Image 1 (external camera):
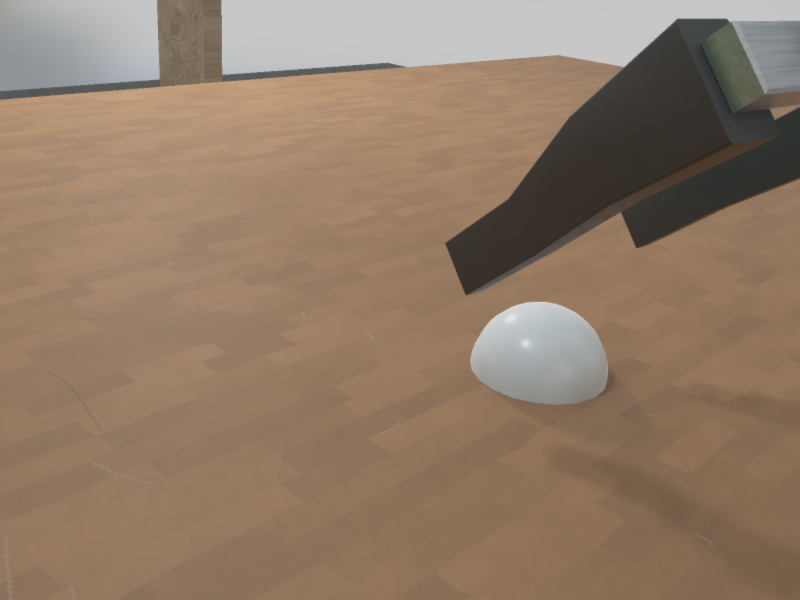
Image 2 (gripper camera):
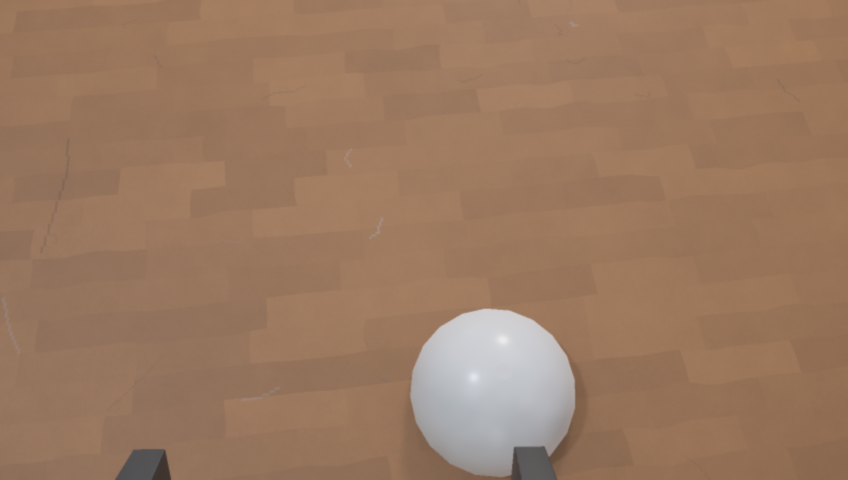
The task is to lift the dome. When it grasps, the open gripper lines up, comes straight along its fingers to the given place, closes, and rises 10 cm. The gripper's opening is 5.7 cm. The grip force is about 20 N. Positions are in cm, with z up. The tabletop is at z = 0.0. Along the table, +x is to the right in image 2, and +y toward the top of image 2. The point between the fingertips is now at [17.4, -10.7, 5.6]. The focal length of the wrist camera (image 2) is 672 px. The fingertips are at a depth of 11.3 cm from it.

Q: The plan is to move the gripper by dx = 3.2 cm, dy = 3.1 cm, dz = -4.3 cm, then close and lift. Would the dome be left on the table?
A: No

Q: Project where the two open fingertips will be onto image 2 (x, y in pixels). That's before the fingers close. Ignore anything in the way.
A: [376, 361] and [606, 360]

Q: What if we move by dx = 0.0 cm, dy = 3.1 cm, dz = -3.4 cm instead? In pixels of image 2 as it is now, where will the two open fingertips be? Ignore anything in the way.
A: [237, 349] and [482, 349]

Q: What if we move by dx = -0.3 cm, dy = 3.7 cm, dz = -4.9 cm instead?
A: [241, 340] and [463, 339]

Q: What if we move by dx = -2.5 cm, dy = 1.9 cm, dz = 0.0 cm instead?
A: [46, 364] and [367, 362]

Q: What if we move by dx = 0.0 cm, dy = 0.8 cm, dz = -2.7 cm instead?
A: [217, 450] and [489, 448]
